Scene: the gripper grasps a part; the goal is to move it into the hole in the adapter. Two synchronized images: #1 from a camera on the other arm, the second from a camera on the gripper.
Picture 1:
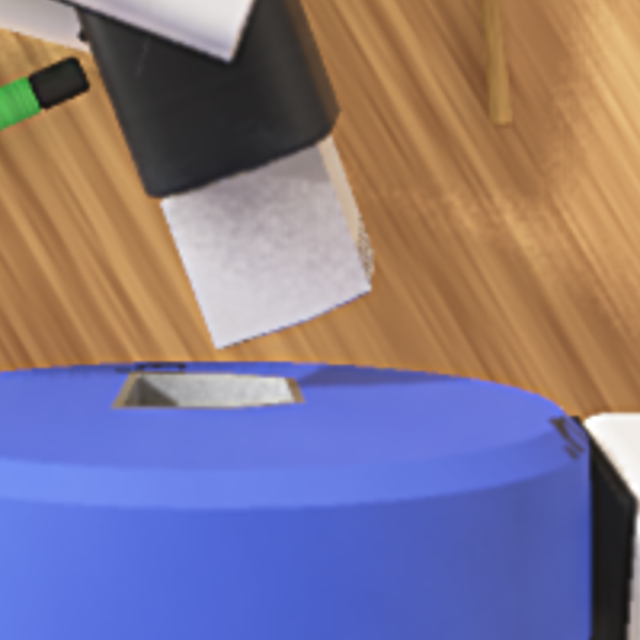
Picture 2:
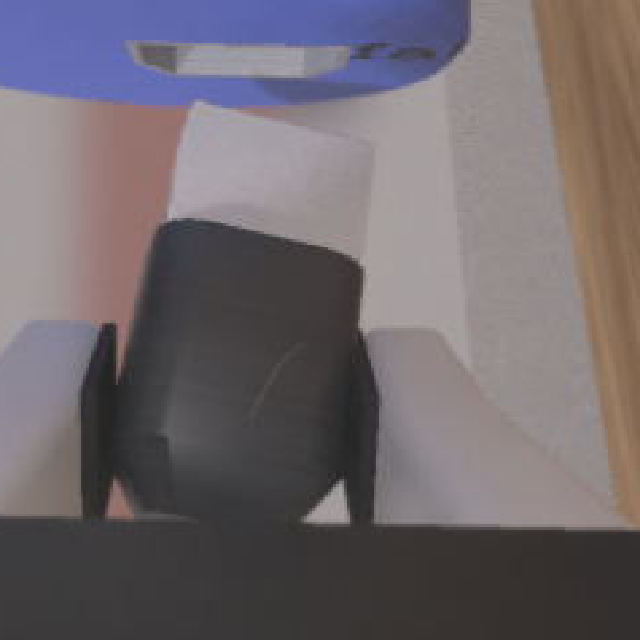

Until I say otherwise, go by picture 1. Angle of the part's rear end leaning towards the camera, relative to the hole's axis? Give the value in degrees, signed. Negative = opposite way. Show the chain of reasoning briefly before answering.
If it were straight, the part would be seen about 86° from end-on
It's seen about 77° from end-on
Its rear end leans 86 - 77 = 9° nearer to the camera, so its tip points further from the camera
Final answer: 9
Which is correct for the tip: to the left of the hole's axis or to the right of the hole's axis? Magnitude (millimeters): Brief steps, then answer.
Tip at (302, 295), hole at (210, 389)
Gap along the axis ≈ 8.1 mm
Pushed straight in, it lands at (302, 383)
Its miss has a component of 92.0 px to the right
Scale that way ≈ 11.04 px/mm
Offset = 92.0 / 11.04 = 8.3 mm
Final answer: right, 8.3 mm
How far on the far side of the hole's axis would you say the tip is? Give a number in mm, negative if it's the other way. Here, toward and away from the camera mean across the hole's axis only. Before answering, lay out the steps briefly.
Picture 1: tip at (302, 295), hole at (210, 389)
Picture 2: tip at (271, 149), hole at (239, 61)
Let g be the gap along the axis, d the offset away from picture 1's camera, and s the offset to the right in picture 1
s ≈ 8.3 mm
In picture 1 it looks 8.5 mm out along the axis: 0.99 g + 0.14 d - 0.01 s = 8.5
In picture 2 it looks 3.8 mm across the axis (right is positive): 1.0 d - 0.03 s = 3.8
Solving: g = 8.1 mm, d = 4.0 mm
Final answer: 4.0
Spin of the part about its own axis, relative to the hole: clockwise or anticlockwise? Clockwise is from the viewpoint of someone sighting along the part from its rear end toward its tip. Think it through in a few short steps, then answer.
Across its tip, its midline runs from (232, 318) to (373, 272)
Matched to the hole, that would run from (231, 321) to (372, 269)
So it's rolled about 10° clockwise
Final answer: clockwise
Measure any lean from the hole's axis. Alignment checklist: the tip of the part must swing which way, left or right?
left
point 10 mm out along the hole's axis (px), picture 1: (210, 277)
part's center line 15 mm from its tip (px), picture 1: (245, 144)
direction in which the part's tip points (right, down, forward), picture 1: [0.35, 0.93, 0.11]
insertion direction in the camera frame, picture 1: [0.00, 1.00, -0.03]
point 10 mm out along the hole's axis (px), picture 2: (237, 155)
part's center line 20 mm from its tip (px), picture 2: (243, 316)
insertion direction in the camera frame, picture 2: [0.02, -0.99, 0.11]
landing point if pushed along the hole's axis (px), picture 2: (272, 78)
